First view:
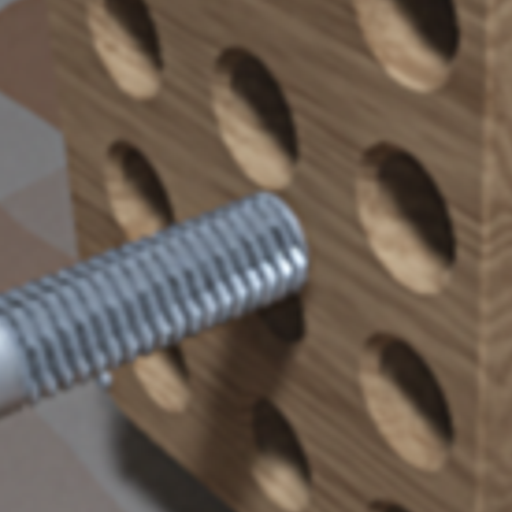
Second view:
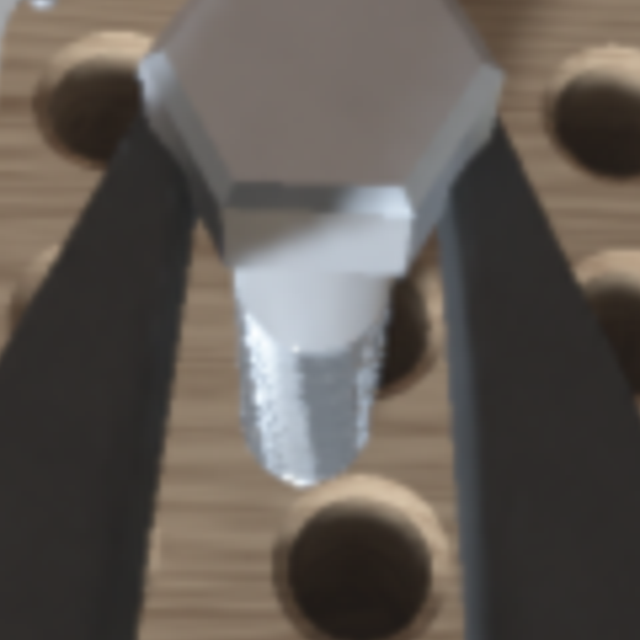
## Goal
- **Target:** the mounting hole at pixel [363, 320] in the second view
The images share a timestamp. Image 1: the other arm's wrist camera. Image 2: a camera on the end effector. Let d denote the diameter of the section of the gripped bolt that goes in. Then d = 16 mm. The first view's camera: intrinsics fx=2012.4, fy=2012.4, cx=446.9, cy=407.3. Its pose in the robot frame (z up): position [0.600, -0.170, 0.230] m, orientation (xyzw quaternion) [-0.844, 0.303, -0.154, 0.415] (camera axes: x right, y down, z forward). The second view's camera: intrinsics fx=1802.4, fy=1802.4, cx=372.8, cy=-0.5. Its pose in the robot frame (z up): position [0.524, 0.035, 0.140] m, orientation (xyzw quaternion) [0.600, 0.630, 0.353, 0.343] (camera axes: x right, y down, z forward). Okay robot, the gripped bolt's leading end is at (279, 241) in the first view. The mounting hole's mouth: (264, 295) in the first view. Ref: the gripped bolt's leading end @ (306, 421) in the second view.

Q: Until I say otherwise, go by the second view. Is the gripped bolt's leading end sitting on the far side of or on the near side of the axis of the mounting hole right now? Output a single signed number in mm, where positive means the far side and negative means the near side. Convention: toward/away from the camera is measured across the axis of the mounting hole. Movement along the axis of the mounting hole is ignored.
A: -14.2
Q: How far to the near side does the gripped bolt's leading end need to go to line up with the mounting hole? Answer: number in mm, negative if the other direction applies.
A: -14.2
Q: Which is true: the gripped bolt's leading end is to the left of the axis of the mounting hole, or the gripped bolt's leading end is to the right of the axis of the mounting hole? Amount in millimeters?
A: Left, 6.2 mm
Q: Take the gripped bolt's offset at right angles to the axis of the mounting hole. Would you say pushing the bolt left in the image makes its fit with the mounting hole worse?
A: Yes
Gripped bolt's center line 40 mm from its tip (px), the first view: (39, 339)
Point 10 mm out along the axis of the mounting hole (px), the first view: (209, 319)
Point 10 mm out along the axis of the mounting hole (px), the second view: (367, 290)
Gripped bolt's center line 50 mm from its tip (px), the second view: (313, 265)
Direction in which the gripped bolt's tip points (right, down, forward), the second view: [-0.05, 0.51, 0.86]
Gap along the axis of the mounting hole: 1.5 mm
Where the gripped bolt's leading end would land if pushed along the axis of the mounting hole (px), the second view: (306, 425)
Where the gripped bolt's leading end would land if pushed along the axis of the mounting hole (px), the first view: (287, 237)
